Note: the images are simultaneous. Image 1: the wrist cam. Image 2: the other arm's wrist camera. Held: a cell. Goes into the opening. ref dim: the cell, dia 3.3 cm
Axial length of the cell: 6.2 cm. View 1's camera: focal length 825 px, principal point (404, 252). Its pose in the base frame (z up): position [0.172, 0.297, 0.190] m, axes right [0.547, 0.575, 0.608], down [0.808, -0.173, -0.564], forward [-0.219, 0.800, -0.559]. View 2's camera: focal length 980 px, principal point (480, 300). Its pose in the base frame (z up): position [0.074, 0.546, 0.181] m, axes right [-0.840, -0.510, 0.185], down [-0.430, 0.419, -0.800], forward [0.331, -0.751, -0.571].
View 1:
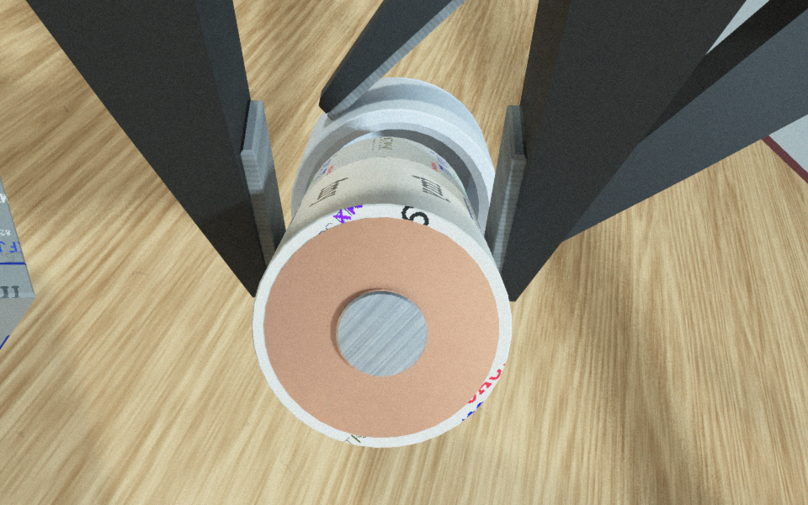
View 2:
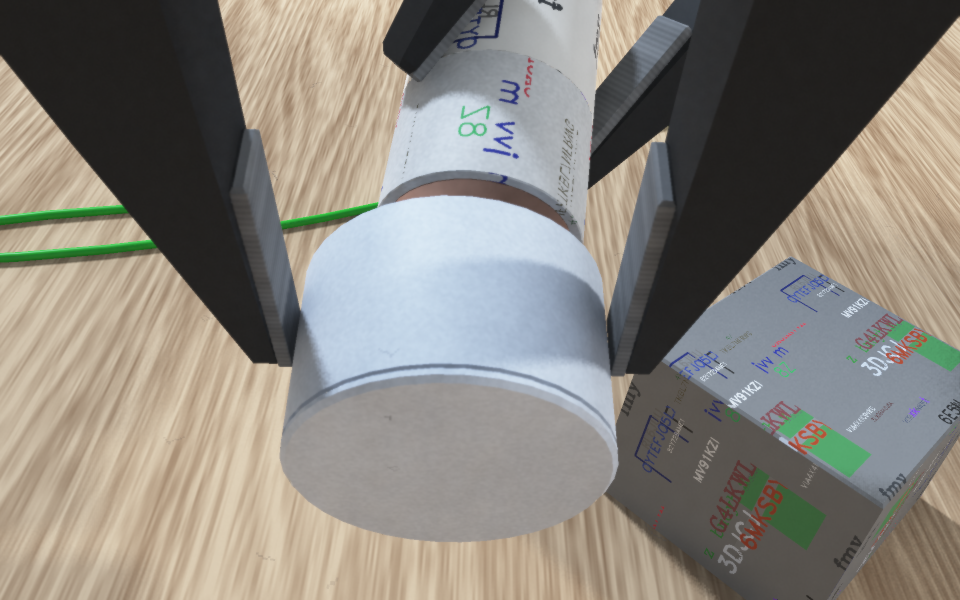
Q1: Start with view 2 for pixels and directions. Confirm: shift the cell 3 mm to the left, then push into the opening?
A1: Not yet. Swing the cell's tail end 6 deg to the left and 6 deg further from the camera, pivoting on its tip. Then make that move, and guide it straight in.
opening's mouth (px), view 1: (396, 212)
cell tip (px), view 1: (386, 219)
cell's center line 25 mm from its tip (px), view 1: (385, 254)
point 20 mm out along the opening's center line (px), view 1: (395, 252)
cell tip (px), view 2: (477, 240)
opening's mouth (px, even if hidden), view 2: (454, 297)
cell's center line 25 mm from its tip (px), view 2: (495, 121)
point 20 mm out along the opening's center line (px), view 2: (457, 201)
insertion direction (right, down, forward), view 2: [-0.01, 0.79, -0.62]
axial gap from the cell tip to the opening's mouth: 11 mm
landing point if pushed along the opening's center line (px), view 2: (477, 295)
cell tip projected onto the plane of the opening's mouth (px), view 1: (387, 199)
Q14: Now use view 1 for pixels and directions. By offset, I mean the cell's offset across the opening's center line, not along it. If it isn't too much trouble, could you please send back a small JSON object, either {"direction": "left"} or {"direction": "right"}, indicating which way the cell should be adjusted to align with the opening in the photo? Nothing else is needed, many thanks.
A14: {"direction": "right"}
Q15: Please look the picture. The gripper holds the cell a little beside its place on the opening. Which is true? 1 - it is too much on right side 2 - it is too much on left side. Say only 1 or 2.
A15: 2
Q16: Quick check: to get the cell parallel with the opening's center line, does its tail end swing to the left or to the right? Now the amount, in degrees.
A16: 0 deg
